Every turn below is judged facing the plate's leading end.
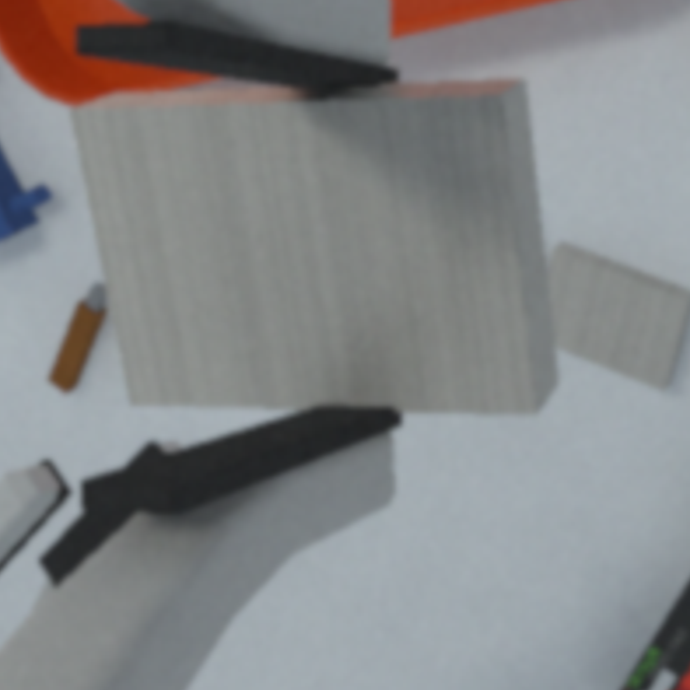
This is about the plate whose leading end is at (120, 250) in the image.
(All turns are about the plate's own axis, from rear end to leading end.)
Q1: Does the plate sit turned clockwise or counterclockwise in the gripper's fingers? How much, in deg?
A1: 16.4 deg clockwise
